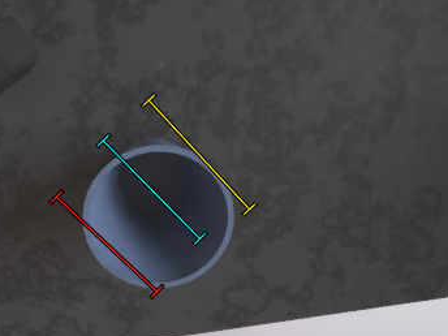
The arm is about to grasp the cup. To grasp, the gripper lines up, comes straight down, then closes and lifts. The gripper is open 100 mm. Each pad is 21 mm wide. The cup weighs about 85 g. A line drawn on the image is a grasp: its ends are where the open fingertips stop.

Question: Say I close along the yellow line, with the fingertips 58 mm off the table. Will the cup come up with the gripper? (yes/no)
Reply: no
